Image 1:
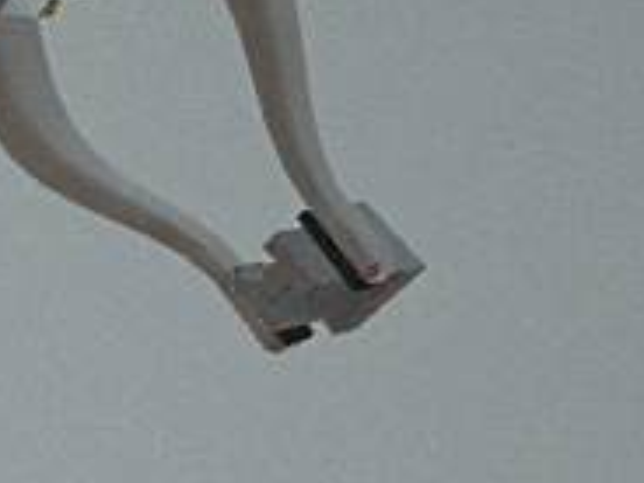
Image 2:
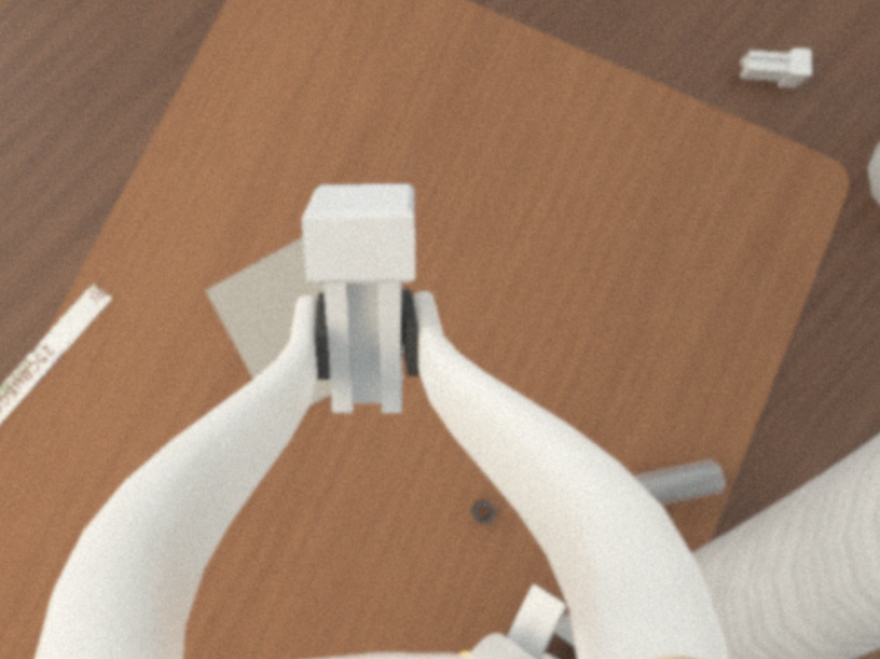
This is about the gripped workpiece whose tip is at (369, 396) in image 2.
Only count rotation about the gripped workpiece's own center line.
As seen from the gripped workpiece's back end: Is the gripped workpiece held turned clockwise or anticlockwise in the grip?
Clockwise
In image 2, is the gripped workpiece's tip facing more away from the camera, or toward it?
Away
